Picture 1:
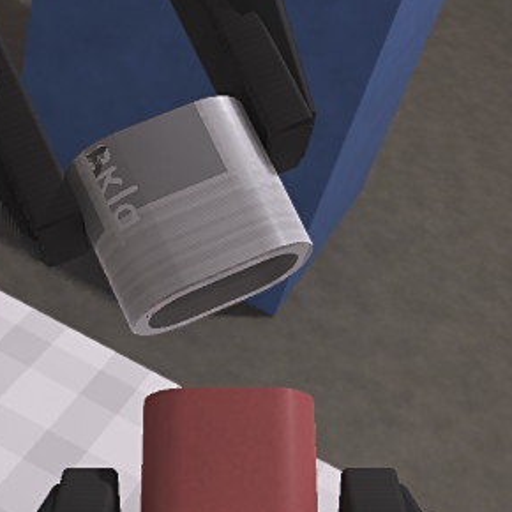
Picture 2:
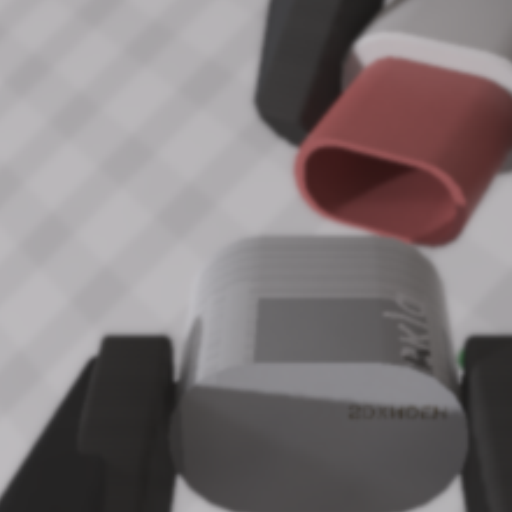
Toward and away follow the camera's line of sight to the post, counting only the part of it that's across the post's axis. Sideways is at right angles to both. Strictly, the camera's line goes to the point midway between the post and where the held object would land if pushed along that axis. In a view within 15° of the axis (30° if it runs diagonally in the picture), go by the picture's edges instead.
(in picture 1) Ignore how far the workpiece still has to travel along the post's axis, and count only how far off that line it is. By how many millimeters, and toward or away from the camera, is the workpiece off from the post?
2.7 mm away from the camera.

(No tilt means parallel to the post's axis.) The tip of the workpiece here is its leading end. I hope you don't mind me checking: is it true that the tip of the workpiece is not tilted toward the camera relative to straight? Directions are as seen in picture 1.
Yes

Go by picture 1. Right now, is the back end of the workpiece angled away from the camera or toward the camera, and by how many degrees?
Toward the camera, 11 degrees

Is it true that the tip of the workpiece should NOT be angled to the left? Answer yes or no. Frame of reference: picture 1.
no

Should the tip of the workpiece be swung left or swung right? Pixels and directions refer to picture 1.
It should be swung left.

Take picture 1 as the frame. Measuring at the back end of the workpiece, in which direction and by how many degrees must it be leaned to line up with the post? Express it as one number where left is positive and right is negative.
-25°
